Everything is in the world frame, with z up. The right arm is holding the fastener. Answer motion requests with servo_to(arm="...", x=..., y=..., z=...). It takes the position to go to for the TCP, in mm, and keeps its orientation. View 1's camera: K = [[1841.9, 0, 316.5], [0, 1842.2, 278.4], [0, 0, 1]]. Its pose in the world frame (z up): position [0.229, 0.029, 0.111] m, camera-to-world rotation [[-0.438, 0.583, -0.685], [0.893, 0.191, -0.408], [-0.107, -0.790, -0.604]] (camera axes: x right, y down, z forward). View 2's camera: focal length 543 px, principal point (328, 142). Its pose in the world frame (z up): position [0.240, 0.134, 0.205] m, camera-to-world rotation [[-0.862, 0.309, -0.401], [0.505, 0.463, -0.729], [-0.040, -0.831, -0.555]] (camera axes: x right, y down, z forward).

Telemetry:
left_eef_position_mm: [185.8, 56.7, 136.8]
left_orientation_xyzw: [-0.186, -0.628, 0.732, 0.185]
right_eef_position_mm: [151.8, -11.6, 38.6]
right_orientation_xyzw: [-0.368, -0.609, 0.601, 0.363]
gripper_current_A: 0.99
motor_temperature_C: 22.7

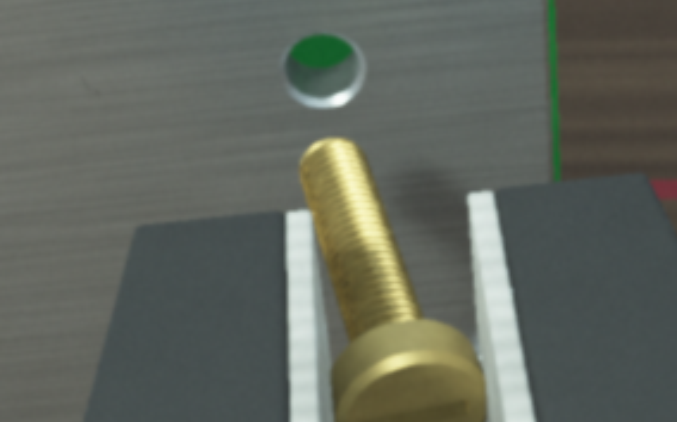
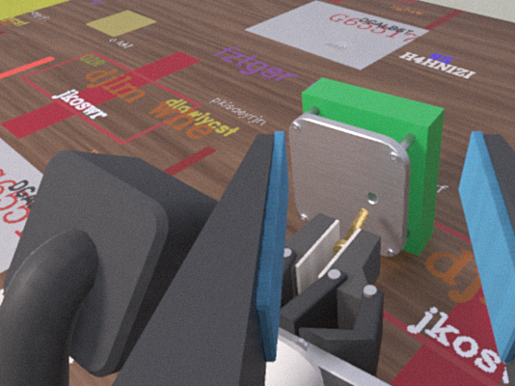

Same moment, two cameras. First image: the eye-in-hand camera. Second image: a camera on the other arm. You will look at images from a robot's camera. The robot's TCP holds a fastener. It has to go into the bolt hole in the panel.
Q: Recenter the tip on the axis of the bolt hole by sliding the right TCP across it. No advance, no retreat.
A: servo_to(arm="right", x=151.9, y=-11.7, z=42.1)
